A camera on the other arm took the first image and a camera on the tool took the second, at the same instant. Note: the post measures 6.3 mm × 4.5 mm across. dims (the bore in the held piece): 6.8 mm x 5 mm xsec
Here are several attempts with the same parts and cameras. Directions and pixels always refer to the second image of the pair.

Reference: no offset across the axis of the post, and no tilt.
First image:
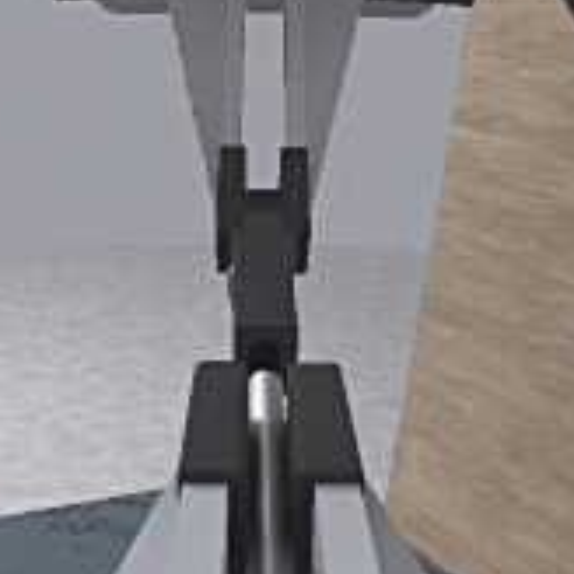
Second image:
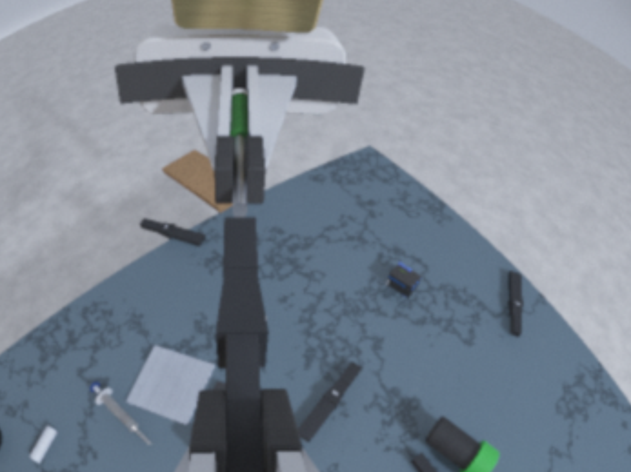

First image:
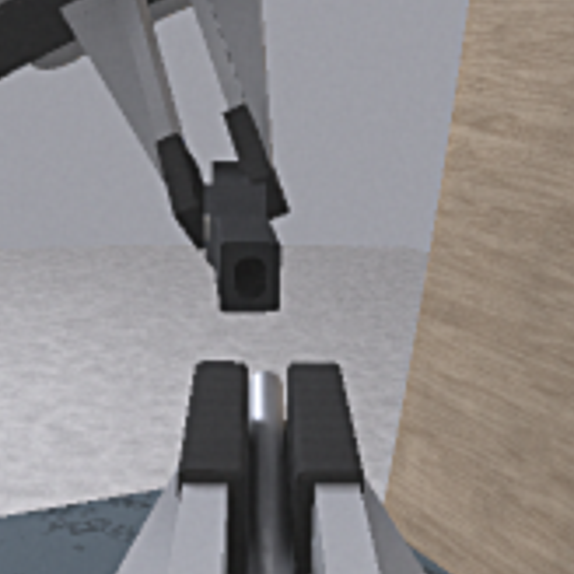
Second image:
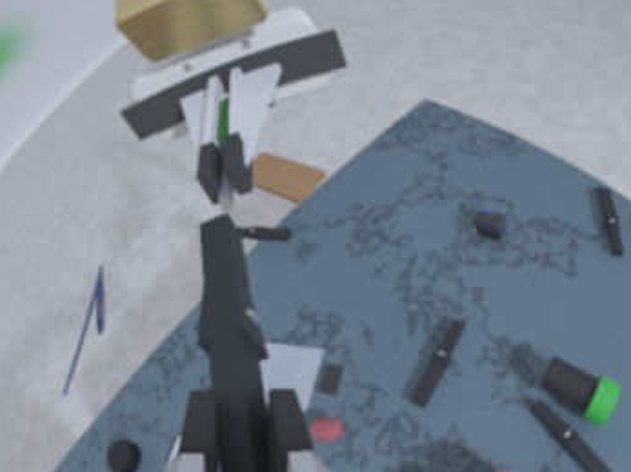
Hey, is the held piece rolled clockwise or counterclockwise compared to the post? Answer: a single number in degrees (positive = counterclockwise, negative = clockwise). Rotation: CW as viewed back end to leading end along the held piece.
+1
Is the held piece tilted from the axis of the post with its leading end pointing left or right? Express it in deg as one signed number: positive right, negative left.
-5
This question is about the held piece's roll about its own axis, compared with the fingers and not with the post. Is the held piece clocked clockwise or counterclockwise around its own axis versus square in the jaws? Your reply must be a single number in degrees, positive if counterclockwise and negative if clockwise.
+25
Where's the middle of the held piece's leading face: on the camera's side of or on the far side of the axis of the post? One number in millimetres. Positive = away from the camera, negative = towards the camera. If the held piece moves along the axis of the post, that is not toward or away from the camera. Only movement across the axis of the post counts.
-8.2
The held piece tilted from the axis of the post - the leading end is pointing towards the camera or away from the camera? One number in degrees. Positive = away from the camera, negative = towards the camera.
0
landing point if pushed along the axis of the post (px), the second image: (222, 186)
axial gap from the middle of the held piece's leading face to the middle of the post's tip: 23.8 mm

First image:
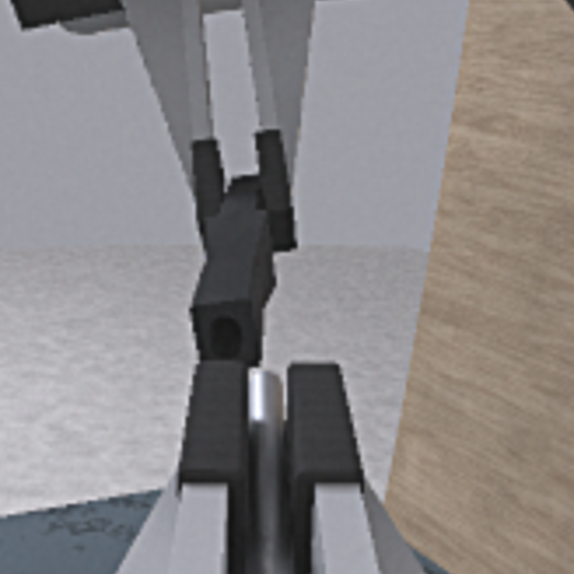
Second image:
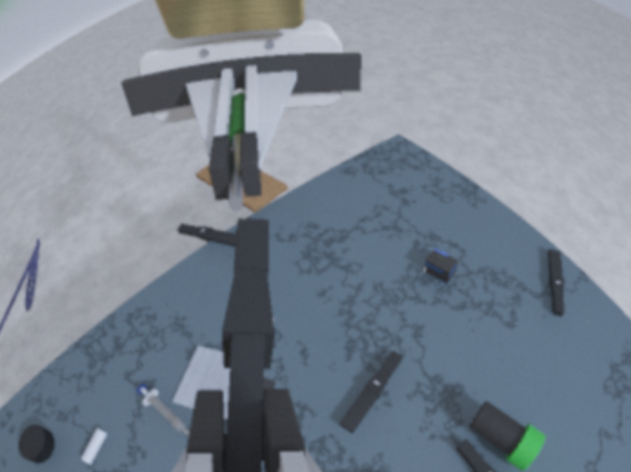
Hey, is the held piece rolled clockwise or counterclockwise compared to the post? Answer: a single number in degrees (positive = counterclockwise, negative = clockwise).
-9
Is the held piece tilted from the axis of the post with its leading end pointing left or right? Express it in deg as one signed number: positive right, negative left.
+2
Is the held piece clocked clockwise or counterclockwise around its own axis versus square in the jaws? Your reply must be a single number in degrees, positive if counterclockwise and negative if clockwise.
0
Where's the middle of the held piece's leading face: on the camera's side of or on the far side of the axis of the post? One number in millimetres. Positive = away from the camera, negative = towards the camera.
-1.7
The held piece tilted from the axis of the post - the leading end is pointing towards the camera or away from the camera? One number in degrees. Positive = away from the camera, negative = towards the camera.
+1
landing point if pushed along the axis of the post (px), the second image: (252, 200)
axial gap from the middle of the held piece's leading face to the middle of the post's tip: 17.1 mm

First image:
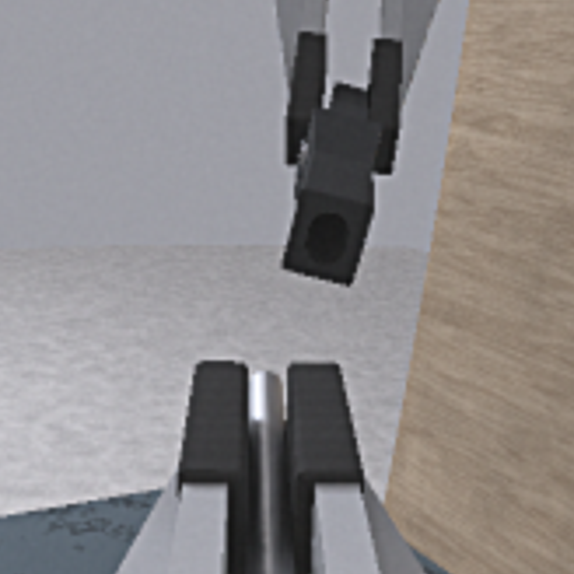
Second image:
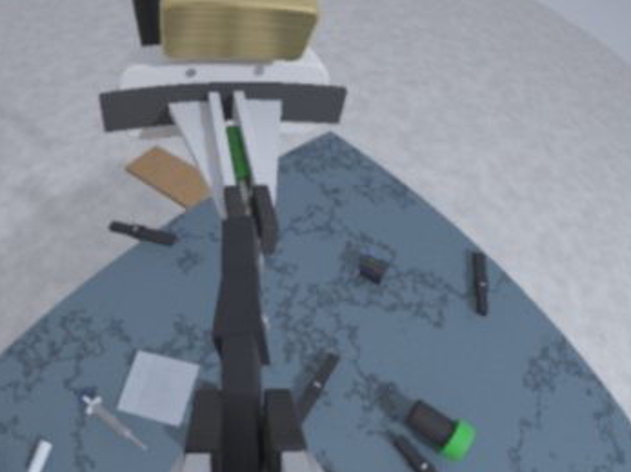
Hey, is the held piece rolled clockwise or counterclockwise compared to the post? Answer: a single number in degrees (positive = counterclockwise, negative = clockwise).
+12
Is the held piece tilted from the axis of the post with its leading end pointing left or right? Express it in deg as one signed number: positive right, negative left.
+6
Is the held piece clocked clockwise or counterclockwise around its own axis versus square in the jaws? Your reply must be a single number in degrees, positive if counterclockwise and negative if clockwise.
+10
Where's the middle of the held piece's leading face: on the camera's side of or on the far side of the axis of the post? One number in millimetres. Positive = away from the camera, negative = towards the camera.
-21.5
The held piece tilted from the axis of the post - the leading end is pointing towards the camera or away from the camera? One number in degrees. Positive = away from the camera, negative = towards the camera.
+5
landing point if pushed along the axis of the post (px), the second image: (240, 226)
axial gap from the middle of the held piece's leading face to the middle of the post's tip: 1.4 mm

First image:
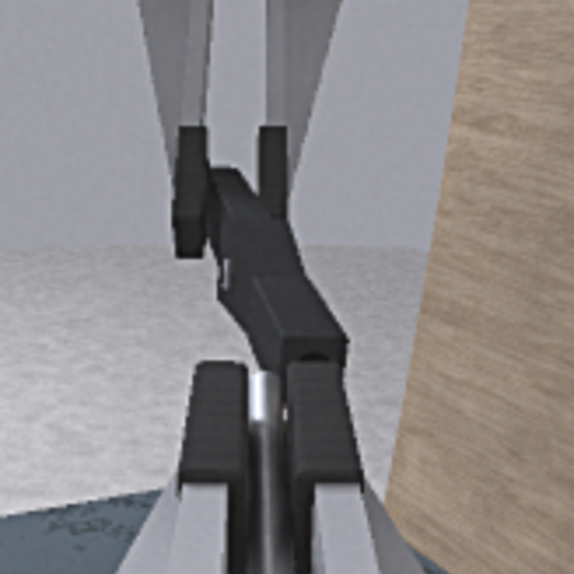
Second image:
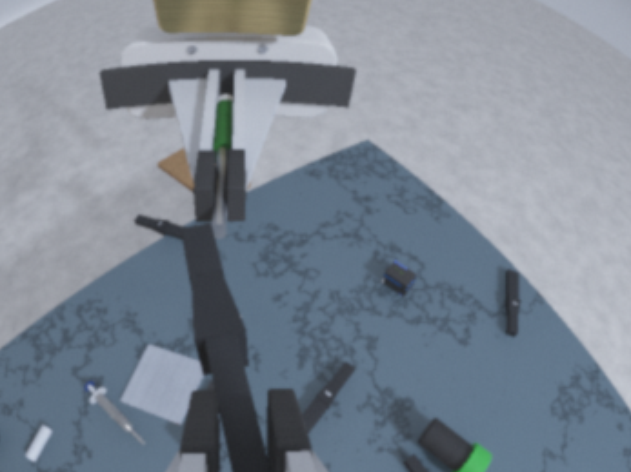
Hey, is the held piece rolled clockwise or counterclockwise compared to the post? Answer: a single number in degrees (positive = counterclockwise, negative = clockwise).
+4
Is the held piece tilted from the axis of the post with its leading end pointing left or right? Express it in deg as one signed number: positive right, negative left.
-10
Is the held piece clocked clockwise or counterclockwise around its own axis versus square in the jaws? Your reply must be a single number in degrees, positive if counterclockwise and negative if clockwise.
+4
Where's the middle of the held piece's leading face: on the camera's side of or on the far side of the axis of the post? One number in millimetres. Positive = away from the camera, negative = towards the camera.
-0.3
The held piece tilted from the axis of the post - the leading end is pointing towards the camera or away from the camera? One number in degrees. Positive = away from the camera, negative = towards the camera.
+5
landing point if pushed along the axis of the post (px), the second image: (198, 229)
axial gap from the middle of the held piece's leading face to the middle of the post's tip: 4.1 mm
